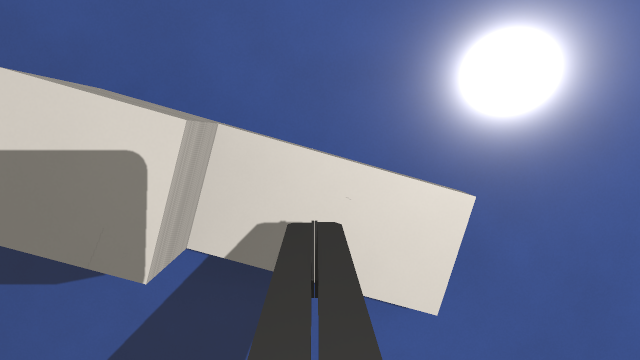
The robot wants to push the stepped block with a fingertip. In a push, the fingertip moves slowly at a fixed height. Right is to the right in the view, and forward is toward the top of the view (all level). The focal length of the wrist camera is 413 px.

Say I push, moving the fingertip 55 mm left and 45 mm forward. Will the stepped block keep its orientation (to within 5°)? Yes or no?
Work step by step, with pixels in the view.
The push goes from (314, 229) to (132, 85).
In the view, it goes mostly left.
The center of mass is at (203, 189). Projected to the push's height, it's at (191, 195).
The push's line passes above the center of mass.
Pushing left, above the center of mass, turns it counterclockwise.
Answer: No

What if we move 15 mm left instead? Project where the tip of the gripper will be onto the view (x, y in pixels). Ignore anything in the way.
(266, 229)
